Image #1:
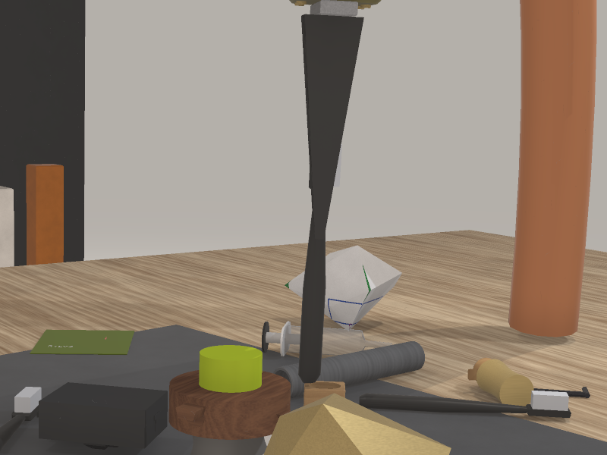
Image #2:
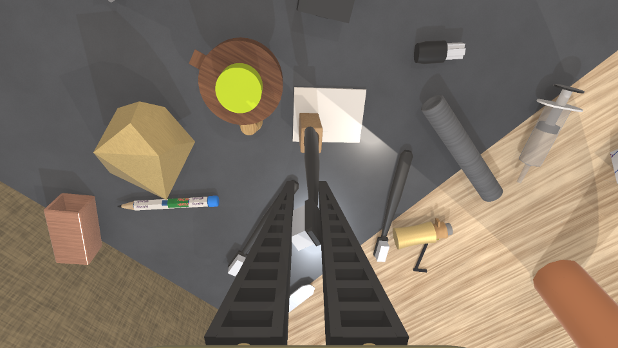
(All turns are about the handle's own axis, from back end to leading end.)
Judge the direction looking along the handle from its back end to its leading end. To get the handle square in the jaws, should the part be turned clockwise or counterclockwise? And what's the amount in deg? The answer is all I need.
Clockwise, 29 degrees

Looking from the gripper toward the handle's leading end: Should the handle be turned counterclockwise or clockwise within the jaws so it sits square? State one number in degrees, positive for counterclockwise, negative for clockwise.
-29

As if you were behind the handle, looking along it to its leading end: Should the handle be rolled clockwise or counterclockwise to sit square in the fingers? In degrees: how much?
Clockwise, 29 degrees
